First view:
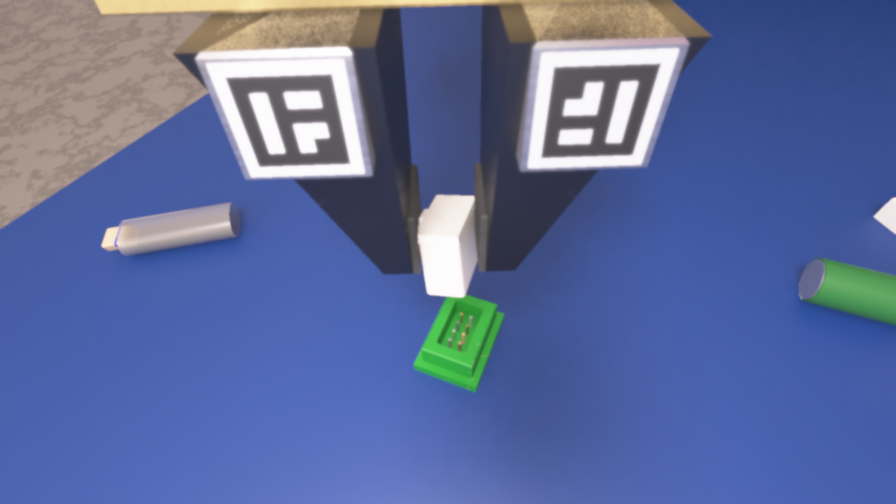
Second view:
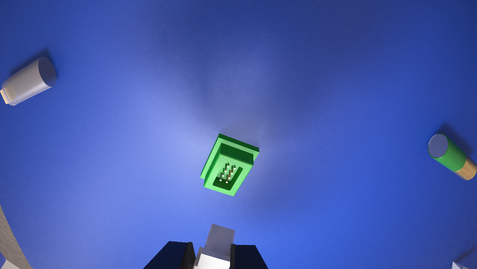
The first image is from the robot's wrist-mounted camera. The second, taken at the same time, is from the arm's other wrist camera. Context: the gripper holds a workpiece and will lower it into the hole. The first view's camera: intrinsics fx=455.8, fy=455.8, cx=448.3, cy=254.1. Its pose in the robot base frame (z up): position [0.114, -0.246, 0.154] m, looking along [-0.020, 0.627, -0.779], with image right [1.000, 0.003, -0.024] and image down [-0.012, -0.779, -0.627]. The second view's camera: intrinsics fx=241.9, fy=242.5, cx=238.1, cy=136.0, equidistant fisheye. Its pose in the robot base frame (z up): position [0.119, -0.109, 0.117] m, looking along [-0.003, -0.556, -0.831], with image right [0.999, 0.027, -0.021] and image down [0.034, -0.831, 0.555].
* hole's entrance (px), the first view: [460, 325]
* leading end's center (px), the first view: [453, 275]
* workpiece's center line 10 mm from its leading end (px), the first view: [449, 238]
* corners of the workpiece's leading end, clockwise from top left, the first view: [444, 255], [478, 257], [464, 298], [426, 294]
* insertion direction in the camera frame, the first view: [0.02, 0.63, 0.78]
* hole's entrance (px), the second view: [227, 177]
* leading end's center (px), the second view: [218, 241]
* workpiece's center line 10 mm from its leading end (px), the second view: [213, 260]
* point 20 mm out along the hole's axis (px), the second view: [224, 213]
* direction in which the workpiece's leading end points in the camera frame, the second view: [0.10, -0.30, 0.95]
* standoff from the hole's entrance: 30 mm
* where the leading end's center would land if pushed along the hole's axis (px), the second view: [223, 183]
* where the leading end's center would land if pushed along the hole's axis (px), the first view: [455, 338]
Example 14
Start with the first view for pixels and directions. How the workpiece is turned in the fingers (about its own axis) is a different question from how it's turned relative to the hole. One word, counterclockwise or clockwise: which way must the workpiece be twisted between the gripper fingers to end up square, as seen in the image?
counterclockwise
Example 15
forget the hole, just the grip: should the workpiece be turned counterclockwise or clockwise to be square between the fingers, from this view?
counterclockwise
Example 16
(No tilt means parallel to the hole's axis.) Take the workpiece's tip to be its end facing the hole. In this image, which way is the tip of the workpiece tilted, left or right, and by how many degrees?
Right, 5 degrees
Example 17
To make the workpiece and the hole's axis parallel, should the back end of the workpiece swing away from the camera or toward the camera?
toward
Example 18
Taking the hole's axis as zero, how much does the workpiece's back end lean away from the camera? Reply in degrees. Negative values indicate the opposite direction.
16
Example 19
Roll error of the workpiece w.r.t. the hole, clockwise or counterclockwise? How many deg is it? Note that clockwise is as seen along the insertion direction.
8° counterclockwise
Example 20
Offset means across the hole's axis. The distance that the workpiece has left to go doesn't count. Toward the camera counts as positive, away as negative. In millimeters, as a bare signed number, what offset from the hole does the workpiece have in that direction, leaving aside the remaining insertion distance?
4
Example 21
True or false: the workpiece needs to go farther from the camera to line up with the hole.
True
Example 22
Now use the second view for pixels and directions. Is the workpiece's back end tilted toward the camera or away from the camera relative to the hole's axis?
toward
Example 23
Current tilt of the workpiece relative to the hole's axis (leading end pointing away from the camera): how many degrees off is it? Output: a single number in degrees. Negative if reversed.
16
